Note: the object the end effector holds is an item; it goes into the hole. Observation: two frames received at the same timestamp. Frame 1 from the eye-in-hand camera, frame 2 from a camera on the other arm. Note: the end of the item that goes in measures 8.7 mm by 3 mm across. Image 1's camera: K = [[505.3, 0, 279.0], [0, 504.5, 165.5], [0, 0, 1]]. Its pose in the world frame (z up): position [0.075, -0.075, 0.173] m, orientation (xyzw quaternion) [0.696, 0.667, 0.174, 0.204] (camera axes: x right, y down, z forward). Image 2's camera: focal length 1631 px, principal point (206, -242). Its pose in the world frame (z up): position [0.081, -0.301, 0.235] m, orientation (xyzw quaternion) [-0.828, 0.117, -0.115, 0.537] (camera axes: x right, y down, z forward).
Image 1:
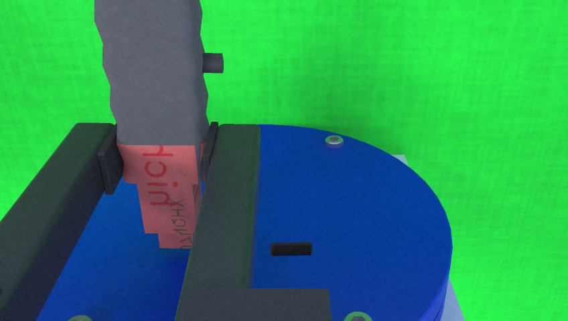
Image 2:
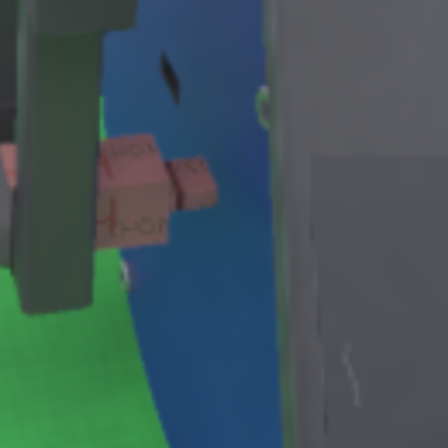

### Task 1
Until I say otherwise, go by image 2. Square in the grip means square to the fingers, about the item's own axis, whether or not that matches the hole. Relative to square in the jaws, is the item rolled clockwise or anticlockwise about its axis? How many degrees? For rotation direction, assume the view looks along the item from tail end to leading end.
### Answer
0°
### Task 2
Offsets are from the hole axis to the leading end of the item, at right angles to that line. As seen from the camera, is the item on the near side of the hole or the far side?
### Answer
near
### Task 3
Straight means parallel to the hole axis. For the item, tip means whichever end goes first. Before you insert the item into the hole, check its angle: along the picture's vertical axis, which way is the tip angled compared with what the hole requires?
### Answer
Down
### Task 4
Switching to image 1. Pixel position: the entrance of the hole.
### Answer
(291, 248)
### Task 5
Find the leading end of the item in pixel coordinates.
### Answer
(178, 244)
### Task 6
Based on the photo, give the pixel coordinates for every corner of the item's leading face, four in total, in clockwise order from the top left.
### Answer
(163, 240), (195, 241), (193, 248), (160, 248)
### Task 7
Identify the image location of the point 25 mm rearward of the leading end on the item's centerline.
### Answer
(167, 160)
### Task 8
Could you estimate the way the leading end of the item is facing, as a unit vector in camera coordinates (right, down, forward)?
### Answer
[-0.01, 0.85, 0.52]
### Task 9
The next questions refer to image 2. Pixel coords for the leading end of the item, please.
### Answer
(209, 181)
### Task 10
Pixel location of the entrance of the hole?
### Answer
(170, 77)
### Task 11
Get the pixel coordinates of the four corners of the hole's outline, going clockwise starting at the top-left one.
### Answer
(162, 51), (179, 83), (177, 104), (160, 71)
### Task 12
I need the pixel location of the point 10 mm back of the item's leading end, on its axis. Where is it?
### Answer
(147, 188)
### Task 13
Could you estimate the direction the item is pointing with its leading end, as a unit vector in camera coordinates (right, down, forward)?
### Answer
[0.96, -0.04, 0.27]
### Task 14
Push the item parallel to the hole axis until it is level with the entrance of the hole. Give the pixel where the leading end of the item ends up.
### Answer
(224, 178)
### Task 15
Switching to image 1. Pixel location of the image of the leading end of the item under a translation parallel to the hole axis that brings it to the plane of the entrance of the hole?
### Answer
(179, 252)
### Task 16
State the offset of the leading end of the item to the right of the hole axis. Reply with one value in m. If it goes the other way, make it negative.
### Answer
-0.028
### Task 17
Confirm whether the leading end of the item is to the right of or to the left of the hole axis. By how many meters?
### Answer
0.028 m left
